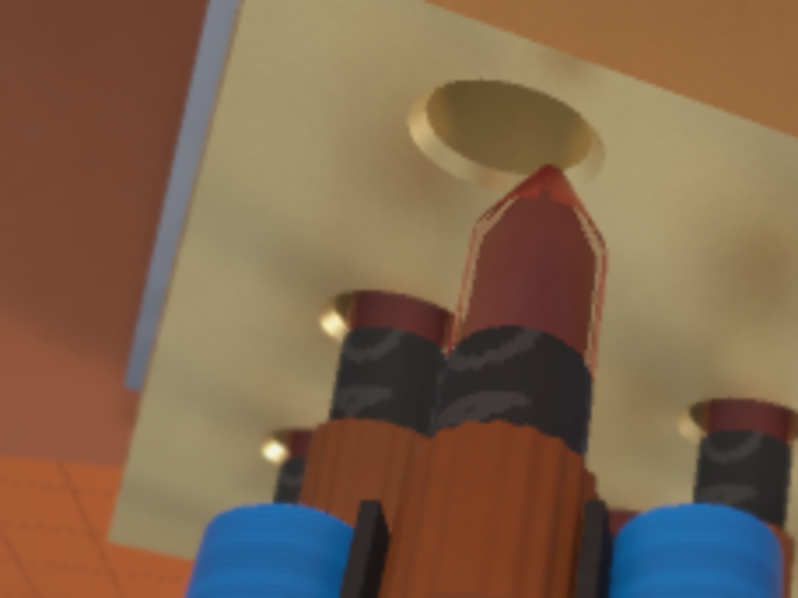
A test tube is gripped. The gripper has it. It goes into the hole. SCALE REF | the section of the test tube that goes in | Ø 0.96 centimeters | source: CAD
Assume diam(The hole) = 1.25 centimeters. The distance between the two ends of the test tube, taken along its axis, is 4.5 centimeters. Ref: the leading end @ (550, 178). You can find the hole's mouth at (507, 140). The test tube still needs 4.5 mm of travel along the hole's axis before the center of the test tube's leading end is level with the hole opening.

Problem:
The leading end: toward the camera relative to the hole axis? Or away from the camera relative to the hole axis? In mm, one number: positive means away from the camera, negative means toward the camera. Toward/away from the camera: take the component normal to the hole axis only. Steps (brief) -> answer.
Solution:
Leading end at (550, 178), hole at (507, 140)
Gap along the axis ≈ 4.5 mm
Pushed straight in, it lands at (558, 126)
Its miss has a component of 25.5 px toward the camera
Scale that way ≈ 7.51 px/mm
Offset = 25.5 / 7.51 = 3.4 mm
Answer: -3.4
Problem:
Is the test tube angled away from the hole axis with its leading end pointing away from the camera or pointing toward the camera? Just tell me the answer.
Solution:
Away
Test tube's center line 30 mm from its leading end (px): (505, 472)
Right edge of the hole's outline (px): (589, 158)
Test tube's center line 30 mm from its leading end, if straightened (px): (491, 561)
